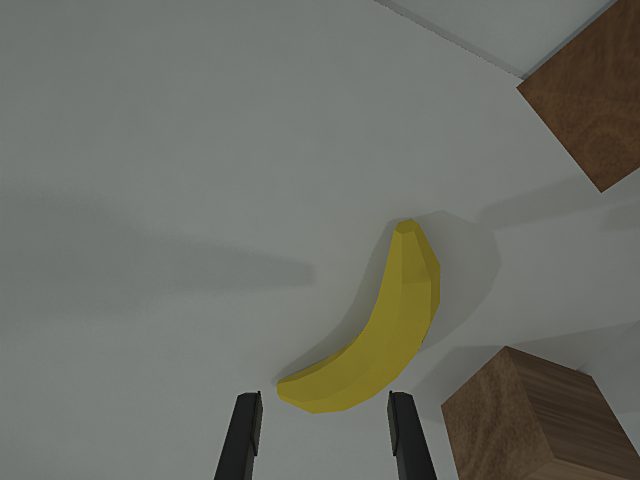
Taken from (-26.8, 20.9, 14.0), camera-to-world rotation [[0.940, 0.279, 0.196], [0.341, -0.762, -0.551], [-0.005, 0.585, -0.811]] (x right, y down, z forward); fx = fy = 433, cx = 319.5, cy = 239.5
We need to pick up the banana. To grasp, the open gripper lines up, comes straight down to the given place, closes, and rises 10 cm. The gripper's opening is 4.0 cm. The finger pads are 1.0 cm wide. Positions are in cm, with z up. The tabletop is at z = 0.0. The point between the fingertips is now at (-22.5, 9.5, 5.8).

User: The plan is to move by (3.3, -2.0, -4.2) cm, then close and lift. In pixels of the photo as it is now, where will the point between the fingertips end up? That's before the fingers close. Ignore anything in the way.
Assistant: (380, 355)

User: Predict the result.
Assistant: It slips out of the fingers as they lift.

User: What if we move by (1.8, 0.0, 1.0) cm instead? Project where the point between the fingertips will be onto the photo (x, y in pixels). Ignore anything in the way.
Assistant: (380, 440)

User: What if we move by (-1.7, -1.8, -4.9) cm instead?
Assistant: (270, 313)

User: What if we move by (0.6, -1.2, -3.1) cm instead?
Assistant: (328, 350)

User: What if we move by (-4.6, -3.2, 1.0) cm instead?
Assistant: (153, 454)

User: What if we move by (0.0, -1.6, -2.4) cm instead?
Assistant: (309, 367)

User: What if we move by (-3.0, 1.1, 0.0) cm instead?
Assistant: (240, 357)

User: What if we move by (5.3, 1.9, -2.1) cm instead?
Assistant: (483, 349)
